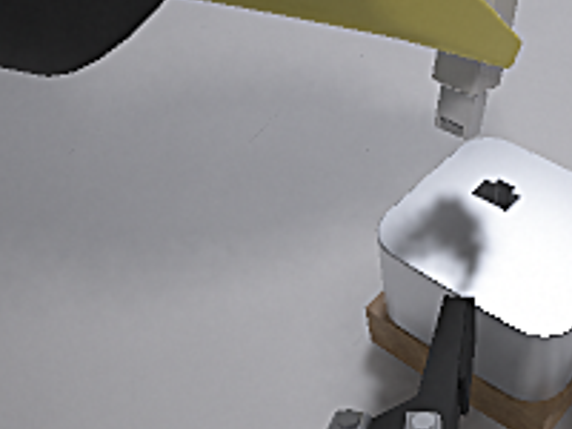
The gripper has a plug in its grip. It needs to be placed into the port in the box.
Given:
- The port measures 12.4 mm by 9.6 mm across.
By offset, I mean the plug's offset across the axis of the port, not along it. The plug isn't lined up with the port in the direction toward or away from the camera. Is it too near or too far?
Too far
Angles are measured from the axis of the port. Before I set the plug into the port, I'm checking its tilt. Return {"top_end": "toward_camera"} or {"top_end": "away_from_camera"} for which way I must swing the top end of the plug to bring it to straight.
{"top_end": "toward_camera"}
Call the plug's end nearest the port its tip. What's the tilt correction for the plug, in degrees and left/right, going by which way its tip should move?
9° right
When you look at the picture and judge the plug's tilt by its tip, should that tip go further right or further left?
The tip should go further right.
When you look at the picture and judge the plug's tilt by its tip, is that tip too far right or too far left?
The tip is too far left.
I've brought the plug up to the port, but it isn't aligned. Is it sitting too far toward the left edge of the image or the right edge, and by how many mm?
The left edge, 12 mm
